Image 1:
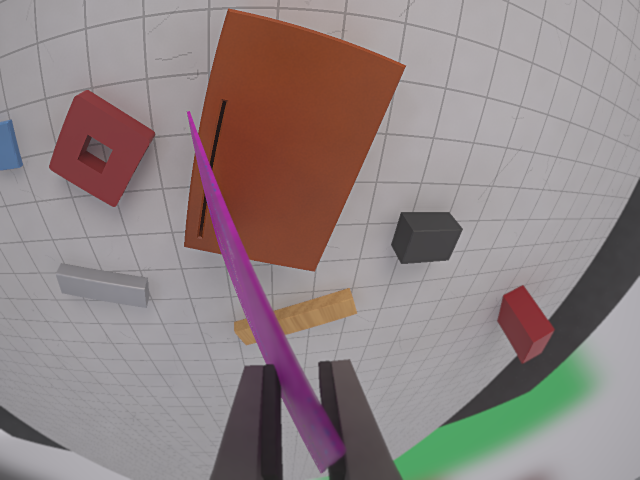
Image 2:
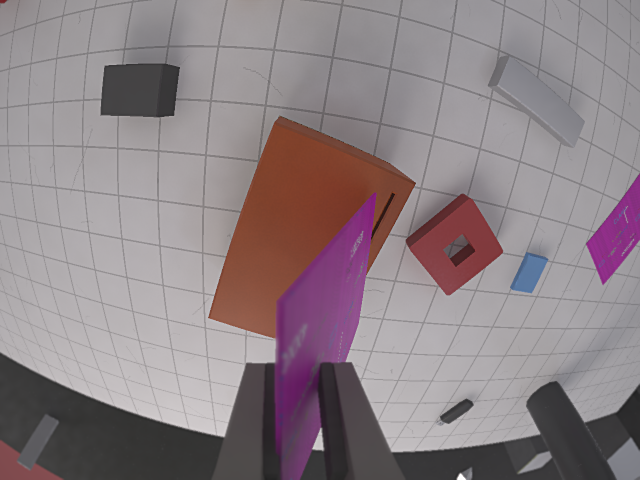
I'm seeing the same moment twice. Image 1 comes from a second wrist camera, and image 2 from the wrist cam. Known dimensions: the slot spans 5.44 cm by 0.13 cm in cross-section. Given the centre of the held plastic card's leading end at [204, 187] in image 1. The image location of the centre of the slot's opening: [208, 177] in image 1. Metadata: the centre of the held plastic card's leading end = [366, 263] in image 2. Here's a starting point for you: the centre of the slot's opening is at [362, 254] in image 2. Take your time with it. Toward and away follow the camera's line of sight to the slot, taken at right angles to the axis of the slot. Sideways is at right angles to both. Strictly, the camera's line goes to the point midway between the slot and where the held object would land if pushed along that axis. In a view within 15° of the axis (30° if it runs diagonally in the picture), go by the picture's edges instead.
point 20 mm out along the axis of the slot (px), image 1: [196, 208]
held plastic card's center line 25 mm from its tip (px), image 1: [222, 237]
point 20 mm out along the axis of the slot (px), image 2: [373, 281]
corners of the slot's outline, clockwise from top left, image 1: [221, 104], [225, 105], [201, 235], [198, 235]
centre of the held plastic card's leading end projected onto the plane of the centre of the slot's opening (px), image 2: [362, 254]

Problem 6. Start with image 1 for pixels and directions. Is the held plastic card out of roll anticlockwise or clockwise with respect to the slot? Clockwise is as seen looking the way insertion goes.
anticlockwise

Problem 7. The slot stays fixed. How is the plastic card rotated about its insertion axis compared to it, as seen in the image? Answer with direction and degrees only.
counterclockwise 20 degrees
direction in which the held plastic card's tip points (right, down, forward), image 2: [0.28, -0.27, 0.92]
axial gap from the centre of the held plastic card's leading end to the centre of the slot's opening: 7 mm

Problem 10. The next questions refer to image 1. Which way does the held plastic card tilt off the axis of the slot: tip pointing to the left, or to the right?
left

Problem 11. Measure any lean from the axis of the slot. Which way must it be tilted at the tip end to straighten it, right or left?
right
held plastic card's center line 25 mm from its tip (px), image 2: [355, 290]
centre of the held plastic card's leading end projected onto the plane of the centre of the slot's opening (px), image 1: [208, 177]
